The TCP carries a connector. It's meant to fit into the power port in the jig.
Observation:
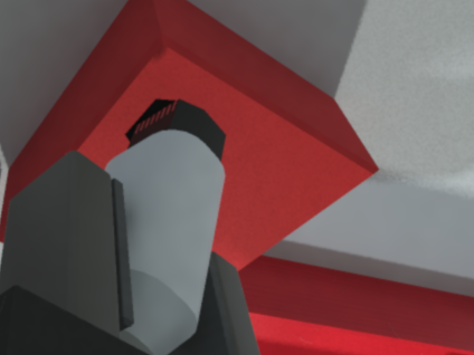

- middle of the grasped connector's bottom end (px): [176, 131]
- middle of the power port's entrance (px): [161, 128]
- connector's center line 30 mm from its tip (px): [142, 236]
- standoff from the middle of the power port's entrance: 10 mm
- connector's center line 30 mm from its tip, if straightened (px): [200, 245]
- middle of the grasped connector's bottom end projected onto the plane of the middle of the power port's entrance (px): [170, 104]
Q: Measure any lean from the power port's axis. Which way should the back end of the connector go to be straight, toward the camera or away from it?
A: Away from the camera, by 6°.
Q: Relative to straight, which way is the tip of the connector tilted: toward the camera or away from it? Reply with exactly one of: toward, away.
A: away
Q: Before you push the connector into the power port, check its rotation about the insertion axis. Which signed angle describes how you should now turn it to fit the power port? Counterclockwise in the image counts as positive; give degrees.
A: +12°
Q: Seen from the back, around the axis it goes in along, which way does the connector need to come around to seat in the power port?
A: Counterclockwise
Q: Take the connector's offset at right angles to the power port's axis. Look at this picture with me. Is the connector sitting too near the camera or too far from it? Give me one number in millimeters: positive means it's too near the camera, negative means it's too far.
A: +6 mm
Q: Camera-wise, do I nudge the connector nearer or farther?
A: farther
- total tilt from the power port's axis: 18 deg
